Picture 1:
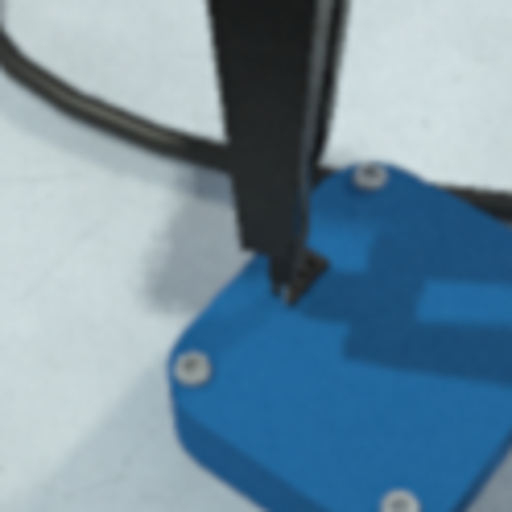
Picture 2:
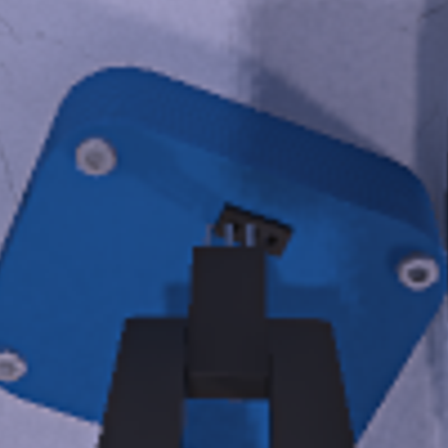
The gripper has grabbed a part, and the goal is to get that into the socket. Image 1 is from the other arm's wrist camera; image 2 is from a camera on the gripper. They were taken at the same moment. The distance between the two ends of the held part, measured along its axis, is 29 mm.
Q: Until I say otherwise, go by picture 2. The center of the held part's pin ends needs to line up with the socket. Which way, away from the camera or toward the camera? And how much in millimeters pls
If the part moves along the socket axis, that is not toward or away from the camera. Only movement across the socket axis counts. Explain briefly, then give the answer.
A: Picture 2: tip at (229, 226), socket at (253, 234)
Picture 1: tip at (287, 287), socket at (300, 273)
Let g be the gap along the axis, d the offset away from picture 2's camera, and s the offset to the right in picture 2
s ≈ -3.0 mm
In picture 2 it looks -1.0 mm out along the axis: 0.57 g + 0.82 d + 0.01 s = -1.0
In picture 1 it looks -1.8 mm across the axis (right is positive): 0.98 d + 0.2 s = -1.8
Solving: g = 0.1 mm, d = -1.2 mm
=> Away, 1.2 mm
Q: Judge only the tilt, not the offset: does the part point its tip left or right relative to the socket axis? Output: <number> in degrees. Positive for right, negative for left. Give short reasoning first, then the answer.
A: Tip at (229, 226)
20 mm back along its center line: (227, 330)
If it were straight, that would be at (227, 330)
The difference has a component of 0.0 px right
At about 9.13 px/mm, that's 0.0 / 9.13 = 0.0 mm
Its tail end leans asin(0.0 / 20) = 0° that way
=> 0
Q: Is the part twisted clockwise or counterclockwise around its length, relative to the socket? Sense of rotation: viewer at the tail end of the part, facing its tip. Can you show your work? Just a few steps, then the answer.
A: Across its tip, its midline runs from (205, 226) to (252, 226)
Matched to the socket, that would run from (207, 218) to (250, 234)
So it's rolled about 22° counterclockwise
=> Counterclockwise
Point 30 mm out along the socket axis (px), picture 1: (306, 139)
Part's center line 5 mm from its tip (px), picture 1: (288, 268)
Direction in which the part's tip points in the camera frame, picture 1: [0.00, 0.58, 0.82]
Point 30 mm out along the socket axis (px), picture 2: (256, 402)
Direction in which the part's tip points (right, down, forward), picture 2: [0.02, -0.42, 0.91]
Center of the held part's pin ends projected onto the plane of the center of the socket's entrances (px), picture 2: (229, 225)
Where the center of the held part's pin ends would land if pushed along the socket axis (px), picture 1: (287, 288)
